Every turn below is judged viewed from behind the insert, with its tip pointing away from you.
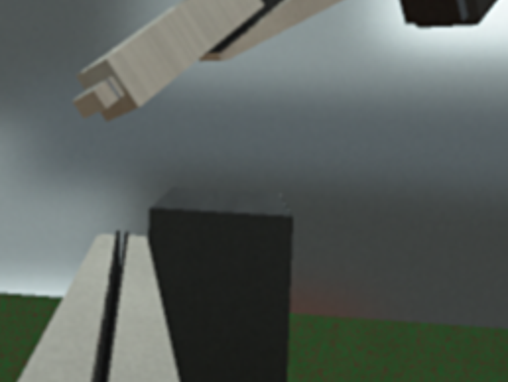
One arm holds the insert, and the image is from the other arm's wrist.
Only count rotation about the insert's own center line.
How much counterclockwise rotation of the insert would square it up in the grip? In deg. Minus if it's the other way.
+18
